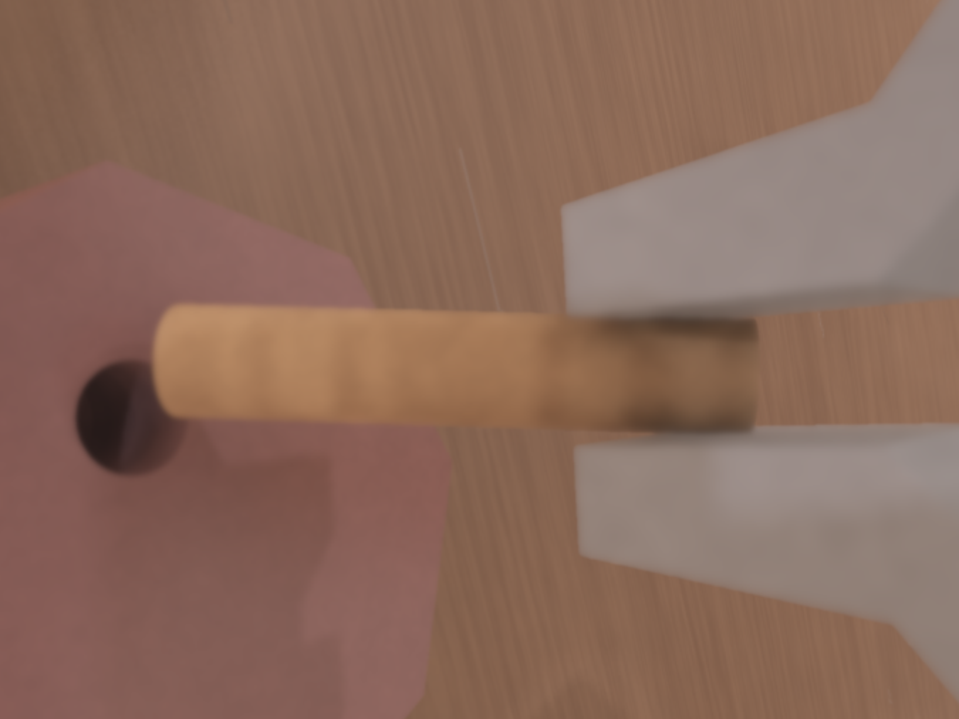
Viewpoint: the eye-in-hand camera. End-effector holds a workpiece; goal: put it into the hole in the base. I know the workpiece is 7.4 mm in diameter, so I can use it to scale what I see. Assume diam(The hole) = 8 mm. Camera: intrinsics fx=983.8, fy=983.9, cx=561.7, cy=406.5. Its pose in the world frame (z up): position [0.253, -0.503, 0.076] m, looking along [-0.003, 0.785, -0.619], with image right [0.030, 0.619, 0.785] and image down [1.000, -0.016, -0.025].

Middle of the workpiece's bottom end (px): (180, 360)
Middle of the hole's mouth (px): (133, 417)
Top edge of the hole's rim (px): (128, 359)
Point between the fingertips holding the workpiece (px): (648, 377)
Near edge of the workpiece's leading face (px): (153, 364)
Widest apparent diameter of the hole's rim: 117 px
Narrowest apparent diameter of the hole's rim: 112 px
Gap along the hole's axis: 4.5 mm
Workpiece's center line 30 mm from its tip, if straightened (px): (529, 326)
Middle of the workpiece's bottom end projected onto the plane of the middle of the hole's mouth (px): (145, 364)
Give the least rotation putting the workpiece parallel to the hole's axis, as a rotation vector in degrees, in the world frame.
[35, -4, 0]
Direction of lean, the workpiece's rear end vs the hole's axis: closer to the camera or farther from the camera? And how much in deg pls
Farther, 34.3 degrees
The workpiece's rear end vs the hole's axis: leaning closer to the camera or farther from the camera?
Farther
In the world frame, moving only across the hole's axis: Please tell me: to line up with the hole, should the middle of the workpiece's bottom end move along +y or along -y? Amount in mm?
-y, 0.9 mm
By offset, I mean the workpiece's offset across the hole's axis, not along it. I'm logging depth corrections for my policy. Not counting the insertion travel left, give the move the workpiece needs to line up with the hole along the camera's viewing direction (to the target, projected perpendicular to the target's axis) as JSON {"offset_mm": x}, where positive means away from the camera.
{"offset_mm": -1.1}
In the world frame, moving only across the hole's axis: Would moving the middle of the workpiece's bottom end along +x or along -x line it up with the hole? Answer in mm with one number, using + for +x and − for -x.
3.6
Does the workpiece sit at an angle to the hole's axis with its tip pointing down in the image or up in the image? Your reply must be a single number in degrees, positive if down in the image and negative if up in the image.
-5.5
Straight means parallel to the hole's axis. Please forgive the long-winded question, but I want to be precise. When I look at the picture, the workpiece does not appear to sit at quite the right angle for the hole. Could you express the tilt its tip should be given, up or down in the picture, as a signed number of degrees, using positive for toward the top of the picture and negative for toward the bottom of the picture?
-5.5°
